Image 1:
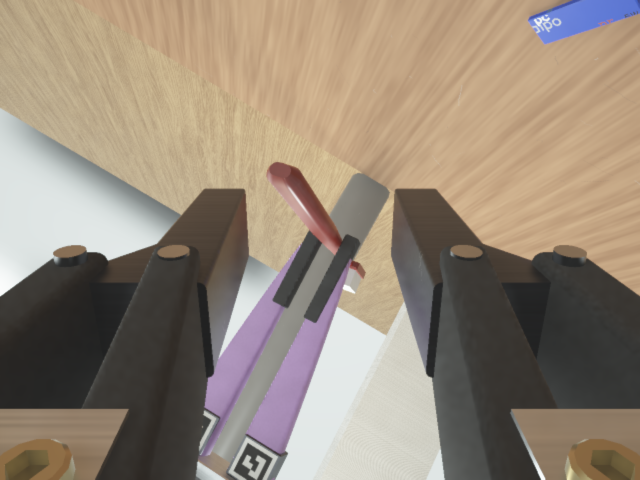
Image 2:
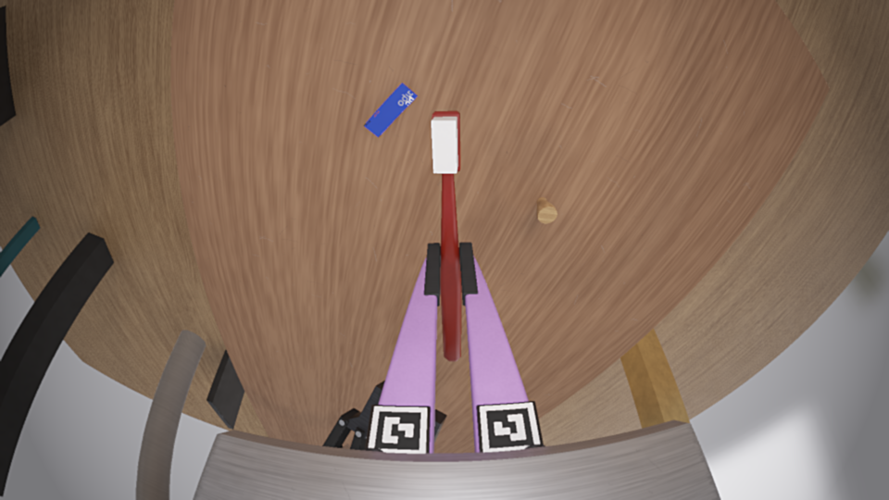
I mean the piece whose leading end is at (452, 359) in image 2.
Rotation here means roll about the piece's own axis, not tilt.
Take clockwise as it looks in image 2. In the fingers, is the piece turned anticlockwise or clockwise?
clockwise

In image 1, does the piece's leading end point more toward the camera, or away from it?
toward

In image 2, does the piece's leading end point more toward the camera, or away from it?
away

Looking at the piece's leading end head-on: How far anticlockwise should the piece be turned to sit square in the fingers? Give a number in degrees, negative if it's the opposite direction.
-5.6
